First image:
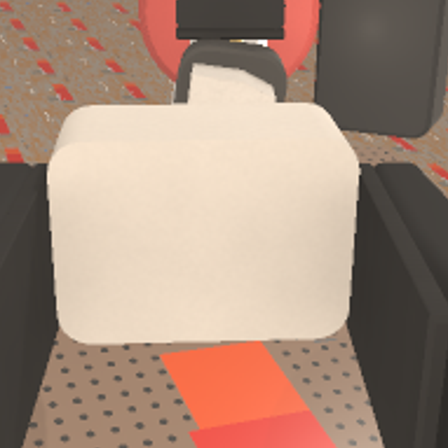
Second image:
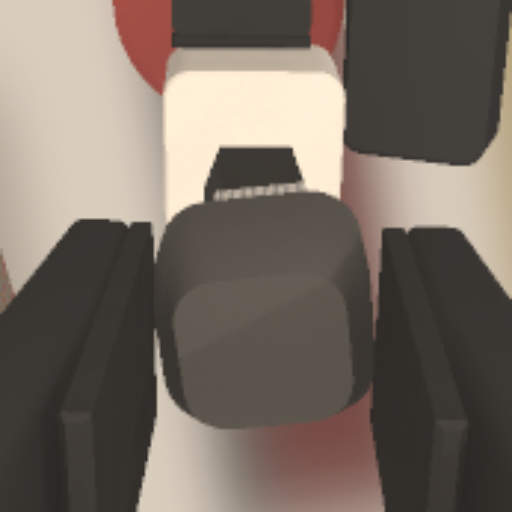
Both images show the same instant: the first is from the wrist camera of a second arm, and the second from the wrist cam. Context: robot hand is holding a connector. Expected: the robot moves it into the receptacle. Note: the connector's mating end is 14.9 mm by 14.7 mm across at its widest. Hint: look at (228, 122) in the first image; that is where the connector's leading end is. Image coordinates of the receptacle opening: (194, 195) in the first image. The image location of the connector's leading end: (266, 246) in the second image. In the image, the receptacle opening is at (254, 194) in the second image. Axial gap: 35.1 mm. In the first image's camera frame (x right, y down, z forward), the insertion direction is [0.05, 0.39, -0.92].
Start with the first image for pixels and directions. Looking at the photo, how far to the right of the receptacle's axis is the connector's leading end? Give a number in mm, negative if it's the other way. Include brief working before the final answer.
Tip at (228, 122), receptacle at (194, 195)
Gap along the axis ≈ 35.1 mm
Pushed straight in, it lands at (247, 193)
Its miss has a component of 52.6 px to the right
Scale that way ≈ 7.33 px/mm
Offset = 52.6 / 7.33 = 7.2 mm
=> +7.2
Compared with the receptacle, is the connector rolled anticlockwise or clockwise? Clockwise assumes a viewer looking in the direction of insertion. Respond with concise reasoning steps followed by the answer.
Across its tip, its midline runs from (185, 116) to (271, 128)
Matched to the receptacle, that would run from (185, 122) to (271, 122)
So it's rolled about 7° anticlockwise
=> Anticlockwise
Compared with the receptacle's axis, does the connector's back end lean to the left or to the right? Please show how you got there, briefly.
Tip at (228, 122)
20 mm back along its center line: (228, 98)
If it were straight, that would be at (220, 93)
The difference has a component of 6.6 px to the right
At about 5.15 px/mm, that's 6.6 / 5.15 = 1.3 mm
Its back end leans asin(1.3 / 20) = 4° that way, so its tip points to the left
=> Right
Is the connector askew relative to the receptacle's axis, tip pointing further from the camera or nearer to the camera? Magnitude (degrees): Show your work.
Tip at (228, 122)
20 mm back along its center line: (228, 98)
If it were straight, that would be at (220, 93)
The difference has a component of 6.3 px further from the camera
At about 5.0 px/mm, that's 6.3 / 5.0 = 1.3 mm
Its back end leans asin(1.3 / 20) = 4° that way, so its tip points nearer to the camera
=> Nearer, 4°
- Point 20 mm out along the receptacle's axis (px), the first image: (189, 150)
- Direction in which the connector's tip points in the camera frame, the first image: [-0.03, 0.34, -0.94]
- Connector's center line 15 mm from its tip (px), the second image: (265, 294)
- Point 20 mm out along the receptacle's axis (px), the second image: (259, 249)
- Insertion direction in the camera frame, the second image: [-0.04, -0.46, 0.89]
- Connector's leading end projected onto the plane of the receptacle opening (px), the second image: (256, 148)
